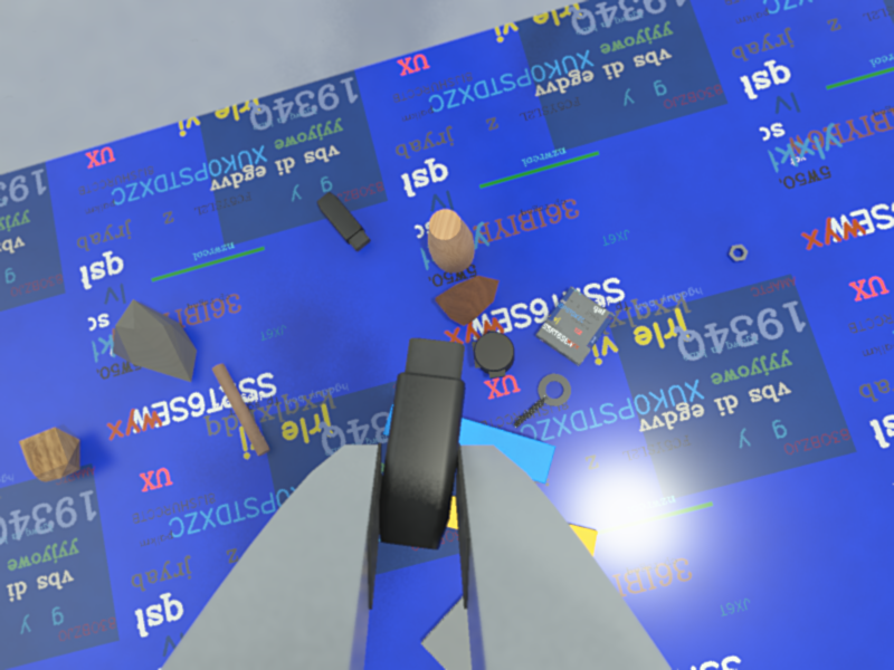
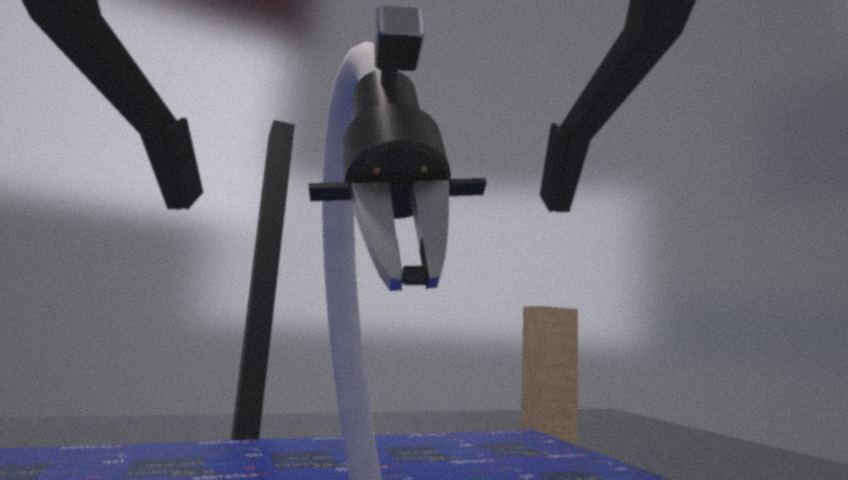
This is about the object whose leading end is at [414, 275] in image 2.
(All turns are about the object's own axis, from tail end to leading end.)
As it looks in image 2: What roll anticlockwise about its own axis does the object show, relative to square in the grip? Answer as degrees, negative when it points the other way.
-4
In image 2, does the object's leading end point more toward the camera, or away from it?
Toward
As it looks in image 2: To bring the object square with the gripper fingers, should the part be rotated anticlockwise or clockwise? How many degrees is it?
Anticlockwise, 4°
